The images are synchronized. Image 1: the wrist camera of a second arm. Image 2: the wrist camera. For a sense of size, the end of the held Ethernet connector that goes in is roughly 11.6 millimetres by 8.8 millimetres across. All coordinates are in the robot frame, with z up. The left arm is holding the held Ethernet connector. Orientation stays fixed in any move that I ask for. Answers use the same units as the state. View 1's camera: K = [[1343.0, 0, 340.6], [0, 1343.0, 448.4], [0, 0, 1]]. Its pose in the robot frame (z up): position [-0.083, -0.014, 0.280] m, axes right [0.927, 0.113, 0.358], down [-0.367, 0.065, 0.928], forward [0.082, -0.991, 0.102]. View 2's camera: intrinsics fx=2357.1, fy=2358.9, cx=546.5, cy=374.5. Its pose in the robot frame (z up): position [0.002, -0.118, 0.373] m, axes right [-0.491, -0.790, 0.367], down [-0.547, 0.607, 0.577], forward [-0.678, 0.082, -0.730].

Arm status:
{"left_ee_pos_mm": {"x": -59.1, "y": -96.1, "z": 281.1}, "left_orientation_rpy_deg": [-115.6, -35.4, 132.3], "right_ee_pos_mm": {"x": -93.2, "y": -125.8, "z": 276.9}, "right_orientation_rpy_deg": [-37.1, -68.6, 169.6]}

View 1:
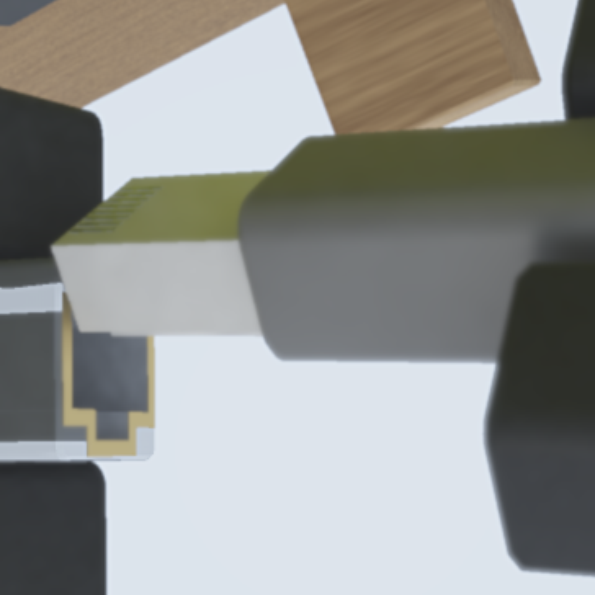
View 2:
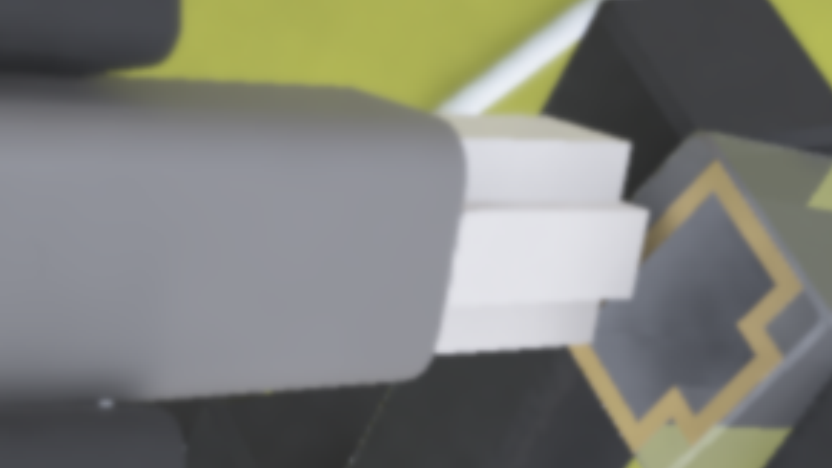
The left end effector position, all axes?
{"x": -59.1, "y": -96.1, "z": 281.1}
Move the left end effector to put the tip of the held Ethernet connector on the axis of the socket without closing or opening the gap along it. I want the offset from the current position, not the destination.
{"x": -1.9, "y": -1.7, "z": 7.9}
